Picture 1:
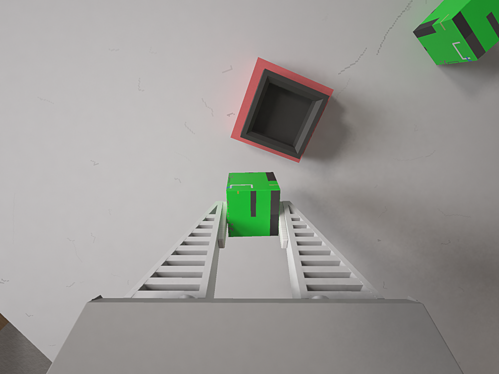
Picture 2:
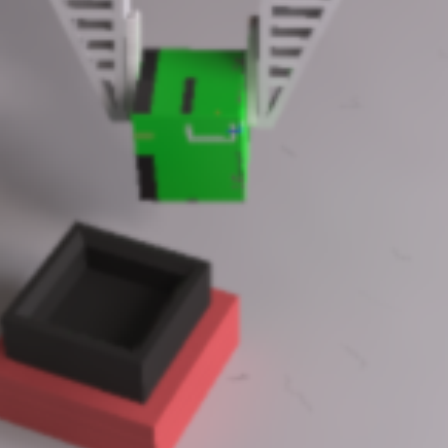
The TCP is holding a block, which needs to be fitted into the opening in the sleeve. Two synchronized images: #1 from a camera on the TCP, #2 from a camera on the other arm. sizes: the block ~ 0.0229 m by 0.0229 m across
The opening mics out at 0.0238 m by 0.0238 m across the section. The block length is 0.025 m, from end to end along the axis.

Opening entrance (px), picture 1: x=283, y=117
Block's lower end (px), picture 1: x=251, y=192
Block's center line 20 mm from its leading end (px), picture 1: x=252, y=209
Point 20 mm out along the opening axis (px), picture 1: x=290, y=123
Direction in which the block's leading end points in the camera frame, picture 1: [-0.03, -0.36, 0.93]
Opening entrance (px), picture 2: x=107, y=289
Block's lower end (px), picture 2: x=196, y=167
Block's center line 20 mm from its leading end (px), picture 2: x=191, y=98
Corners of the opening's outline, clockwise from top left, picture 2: x=83, y=238, x=184, y=268, x=132, y=344, x=28, y=310
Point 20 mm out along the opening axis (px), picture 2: x=100, y=216
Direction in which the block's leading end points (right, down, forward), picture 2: [0.04, 0.73, 0.68]
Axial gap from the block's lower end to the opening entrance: 0.7 mm
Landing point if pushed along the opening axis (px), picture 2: x=196, y=170
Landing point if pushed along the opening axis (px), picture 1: x=251, y=192

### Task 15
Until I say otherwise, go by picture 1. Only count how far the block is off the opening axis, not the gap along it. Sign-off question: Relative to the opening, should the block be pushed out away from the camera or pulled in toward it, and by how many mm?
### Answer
In toward the camera, 33.0 mm

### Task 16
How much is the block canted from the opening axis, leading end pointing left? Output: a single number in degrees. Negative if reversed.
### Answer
2

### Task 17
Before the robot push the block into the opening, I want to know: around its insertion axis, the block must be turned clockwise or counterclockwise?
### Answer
Clockwise

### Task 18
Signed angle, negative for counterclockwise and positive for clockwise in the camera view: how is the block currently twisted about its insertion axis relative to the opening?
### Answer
-21°

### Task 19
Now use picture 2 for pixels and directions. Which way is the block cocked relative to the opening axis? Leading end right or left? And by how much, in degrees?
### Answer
Right, 2°
